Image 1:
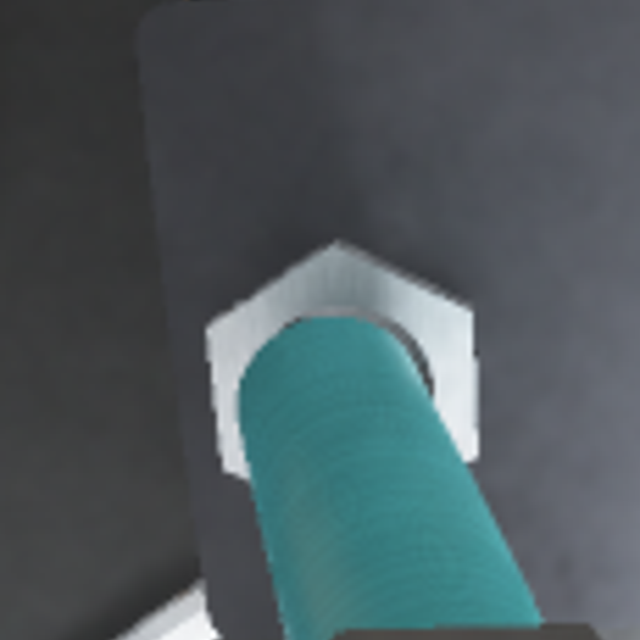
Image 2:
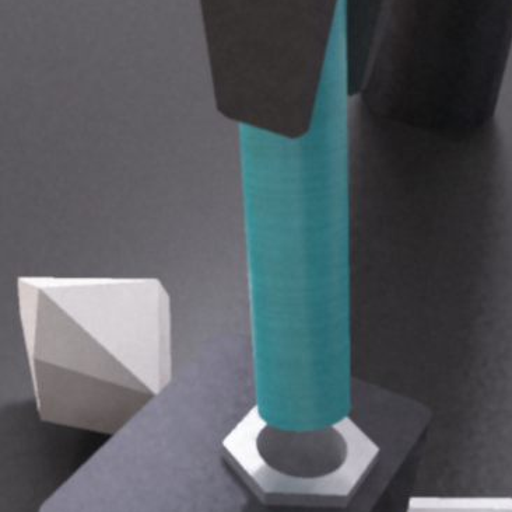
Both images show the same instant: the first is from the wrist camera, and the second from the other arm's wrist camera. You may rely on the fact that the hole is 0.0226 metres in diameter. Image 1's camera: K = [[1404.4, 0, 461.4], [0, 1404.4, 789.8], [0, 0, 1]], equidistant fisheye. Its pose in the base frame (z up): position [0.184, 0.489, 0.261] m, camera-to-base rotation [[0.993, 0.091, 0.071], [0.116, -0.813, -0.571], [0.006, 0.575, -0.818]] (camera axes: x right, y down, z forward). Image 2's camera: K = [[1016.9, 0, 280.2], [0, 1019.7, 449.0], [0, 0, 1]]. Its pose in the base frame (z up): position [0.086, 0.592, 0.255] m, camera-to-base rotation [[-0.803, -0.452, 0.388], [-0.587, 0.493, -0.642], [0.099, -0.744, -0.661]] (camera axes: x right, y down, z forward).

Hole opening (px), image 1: [343, 391]
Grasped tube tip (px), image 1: [328, 402]
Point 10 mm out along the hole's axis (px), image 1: [338, 418]
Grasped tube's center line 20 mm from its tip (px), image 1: [357, 483]
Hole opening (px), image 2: [301, 445]
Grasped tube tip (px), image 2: [303, 408]
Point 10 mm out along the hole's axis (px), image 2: [306, 414]
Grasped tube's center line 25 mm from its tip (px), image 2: [299, 306]
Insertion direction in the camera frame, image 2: [-0.10, 0.74, 0.66]
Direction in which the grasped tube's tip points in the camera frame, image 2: [0.04, 0.87, 0.50]
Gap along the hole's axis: 14.5 mm
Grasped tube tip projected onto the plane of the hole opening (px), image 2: [296, 455]
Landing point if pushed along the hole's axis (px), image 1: [338, 363]
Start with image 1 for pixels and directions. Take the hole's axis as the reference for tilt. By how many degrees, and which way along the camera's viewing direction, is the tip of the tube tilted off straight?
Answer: 3° toward the camera
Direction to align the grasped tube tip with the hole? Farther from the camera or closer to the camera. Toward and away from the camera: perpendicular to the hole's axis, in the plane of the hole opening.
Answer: Farther
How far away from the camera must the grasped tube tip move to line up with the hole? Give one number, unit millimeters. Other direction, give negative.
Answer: 3.5
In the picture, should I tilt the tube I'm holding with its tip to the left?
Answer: No
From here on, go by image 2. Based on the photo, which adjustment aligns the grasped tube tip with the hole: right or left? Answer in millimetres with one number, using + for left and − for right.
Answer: -0.9
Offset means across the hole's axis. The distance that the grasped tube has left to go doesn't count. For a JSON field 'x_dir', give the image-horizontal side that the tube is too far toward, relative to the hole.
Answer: left
